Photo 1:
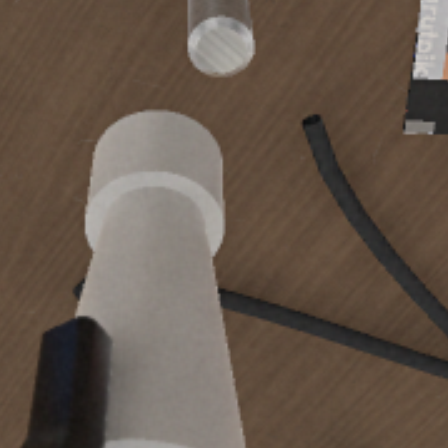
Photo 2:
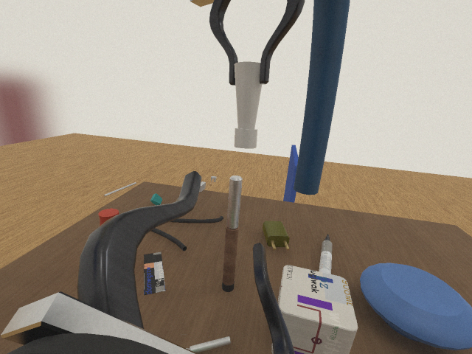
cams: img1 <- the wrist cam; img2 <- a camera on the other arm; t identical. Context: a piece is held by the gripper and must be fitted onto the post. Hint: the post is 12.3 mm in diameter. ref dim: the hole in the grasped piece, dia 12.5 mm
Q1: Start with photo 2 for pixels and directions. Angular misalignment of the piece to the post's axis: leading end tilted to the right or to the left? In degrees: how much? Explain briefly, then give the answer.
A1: Leading end at (245, 147)
50 mm back along its center line: (248, 91)
If it were straight, that would be at (250, 91)
The difference has a component of 1.6 px to the left
At about 1.11 px/mm, that's 1.6 / 1.11 = 1.4 mm
Its tail end leans asin(1.4 / 50) = 2° that way, so its leading end points to the right
Answer: Right, 2°

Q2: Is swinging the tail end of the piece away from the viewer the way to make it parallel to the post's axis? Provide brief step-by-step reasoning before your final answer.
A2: If it were straight, the piece would be seen about 78° from end-on
It's seen about 83° from end-on
Its tail end leans 83 - 78 = 5° away from the viewer, so its leading end points toward the viewer
Answer: No

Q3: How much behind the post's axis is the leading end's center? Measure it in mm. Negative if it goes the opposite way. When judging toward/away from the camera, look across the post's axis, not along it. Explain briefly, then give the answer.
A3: Photo 2: leading end at (245, 147), post at (236, 176)
Photo 1: leading end at (157, 163), post at (221, 50)
Let g be the gap along the axis, d the offset away from photo 2's camera, and s the offset to the right in photo 2
s ≈ 6.4 mm
In photo 2 it looks 29.4 mm out along the axis: 0.94 g + 0.33 d = 29.4
In photo 1 it looks 18.1 mm out along the axis: 0.4 g + 0.8 d - 0.44 s = 18.1
Solving: g = 26.8 mm, d = 12.7 mm
Answer: 12.7

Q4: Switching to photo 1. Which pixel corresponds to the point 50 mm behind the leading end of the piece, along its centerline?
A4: (146, 380)

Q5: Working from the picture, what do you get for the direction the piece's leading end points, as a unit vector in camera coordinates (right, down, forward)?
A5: [0.01, -0.64, 0.77]

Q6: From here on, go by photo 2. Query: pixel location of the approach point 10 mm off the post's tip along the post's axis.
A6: (236, 166)

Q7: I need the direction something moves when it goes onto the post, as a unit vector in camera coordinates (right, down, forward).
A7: [-0.07, 0.93, 0.35]

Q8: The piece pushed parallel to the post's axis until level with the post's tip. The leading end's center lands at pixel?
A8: (243, 173)

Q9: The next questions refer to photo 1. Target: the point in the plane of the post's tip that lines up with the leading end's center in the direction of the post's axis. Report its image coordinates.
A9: (161, 94)
